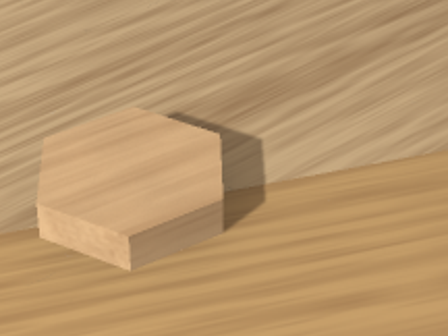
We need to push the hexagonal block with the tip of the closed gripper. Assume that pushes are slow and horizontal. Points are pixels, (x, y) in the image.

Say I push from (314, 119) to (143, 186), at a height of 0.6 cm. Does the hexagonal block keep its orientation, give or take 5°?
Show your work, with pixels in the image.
In the image, it goes mostly left.
The center of mass is at (131, 184). Projected to the push's height, it's at (132, 189).
The push's line passes through the center of mass.
Pushing left, through the center of mass, slides it with almost no turn.
Answer: Yes.
